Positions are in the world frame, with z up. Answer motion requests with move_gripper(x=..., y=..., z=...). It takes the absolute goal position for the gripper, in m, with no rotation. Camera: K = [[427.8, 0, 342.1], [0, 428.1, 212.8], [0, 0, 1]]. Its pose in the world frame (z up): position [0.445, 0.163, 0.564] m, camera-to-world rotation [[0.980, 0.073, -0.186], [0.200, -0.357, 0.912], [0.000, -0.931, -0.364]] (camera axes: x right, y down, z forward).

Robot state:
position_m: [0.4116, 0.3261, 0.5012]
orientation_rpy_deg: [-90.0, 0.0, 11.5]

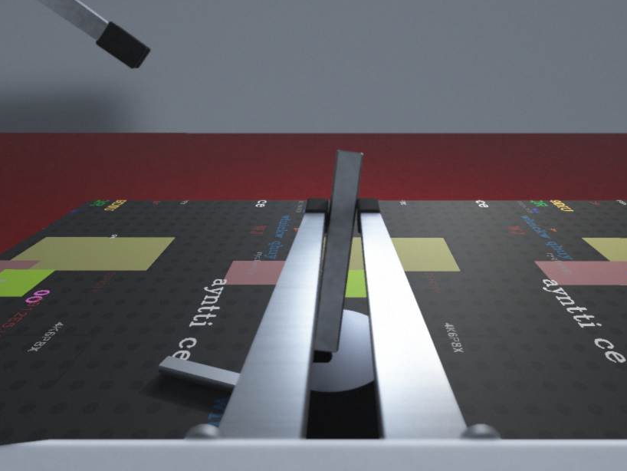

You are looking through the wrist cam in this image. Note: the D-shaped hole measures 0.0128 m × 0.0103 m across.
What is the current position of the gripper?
[0.4116, 0.3261, 0.5012]
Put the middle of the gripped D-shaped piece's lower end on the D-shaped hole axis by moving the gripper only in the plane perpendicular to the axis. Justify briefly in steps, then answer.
Now at [0.4116, 0.3261, 0.5012]
Move by [-0.0059, 0.0086, 0.0000]
x: 0.4116 - 0.0059 = 0.4057
y: 0.3261 + 0.0086 = 0.3347
z: 0.5012 + 0.0000 = 0.5012
Final answer: move_gripper(x=0.4057, y=0.3347, z=0.5012)
